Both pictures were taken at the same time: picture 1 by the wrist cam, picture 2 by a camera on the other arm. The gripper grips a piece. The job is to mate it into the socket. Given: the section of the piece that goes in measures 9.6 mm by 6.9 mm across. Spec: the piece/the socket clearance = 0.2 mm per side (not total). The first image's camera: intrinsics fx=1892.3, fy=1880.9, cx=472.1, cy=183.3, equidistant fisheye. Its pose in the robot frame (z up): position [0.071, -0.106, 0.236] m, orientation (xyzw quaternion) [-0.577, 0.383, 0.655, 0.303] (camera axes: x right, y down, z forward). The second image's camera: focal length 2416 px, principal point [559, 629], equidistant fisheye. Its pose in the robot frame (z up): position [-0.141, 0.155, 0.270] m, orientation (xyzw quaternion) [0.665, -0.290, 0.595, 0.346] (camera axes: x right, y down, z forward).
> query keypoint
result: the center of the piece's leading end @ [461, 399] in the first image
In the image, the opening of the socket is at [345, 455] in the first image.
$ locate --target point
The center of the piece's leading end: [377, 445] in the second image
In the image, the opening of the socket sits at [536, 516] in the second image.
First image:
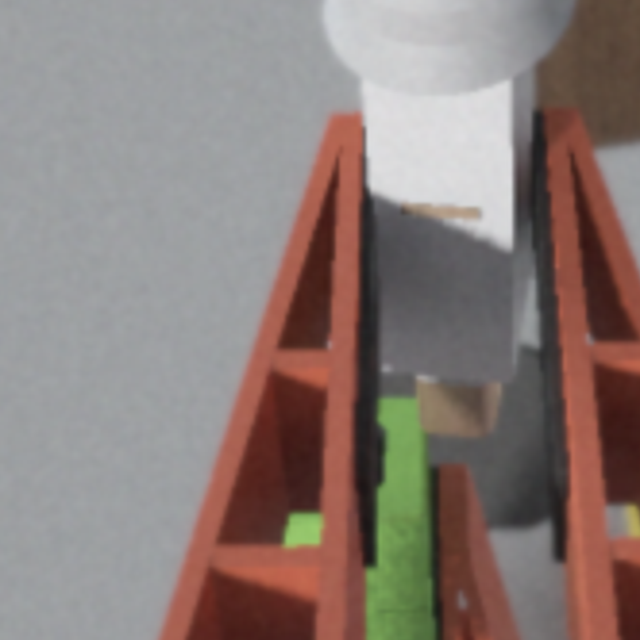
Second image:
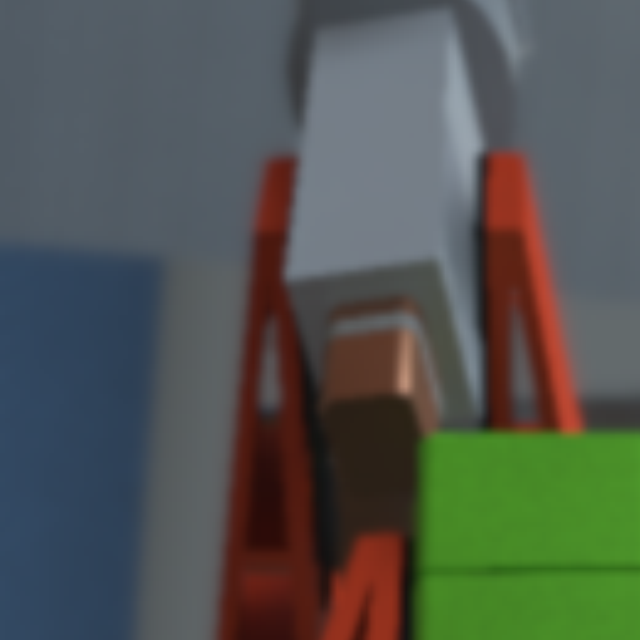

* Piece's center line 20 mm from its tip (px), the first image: [457, 230]
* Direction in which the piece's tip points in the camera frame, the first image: [0.02, 0.78, 0.63]
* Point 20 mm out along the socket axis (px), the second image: [534, 302]
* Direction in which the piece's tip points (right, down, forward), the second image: [0.01, 0.72, -0.69]
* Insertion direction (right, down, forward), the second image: [0.01, 0.81, -0.59]
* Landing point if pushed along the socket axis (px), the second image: [374, 519]
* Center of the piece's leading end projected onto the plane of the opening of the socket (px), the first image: [463, 454]
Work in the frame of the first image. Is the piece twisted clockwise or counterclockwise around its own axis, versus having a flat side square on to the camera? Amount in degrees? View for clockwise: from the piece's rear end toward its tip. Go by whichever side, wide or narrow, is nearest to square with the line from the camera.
9° clockwise
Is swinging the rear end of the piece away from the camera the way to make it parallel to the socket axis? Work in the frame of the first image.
Yes
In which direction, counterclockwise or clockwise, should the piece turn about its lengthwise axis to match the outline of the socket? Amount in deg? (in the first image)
9° counterclockwise
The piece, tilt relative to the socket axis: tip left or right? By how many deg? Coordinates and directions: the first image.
0°
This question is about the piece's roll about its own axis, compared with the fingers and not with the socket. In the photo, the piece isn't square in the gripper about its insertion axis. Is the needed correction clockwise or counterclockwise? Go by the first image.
Counterclockwise
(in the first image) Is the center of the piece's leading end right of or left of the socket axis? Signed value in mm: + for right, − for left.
+10.9
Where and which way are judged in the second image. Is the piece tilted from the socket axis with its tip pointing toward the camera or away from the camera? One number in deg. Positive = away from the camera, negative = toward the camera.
-7
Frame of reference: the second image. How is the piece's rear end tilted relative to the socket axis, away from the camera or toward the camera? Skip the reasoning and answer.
Away
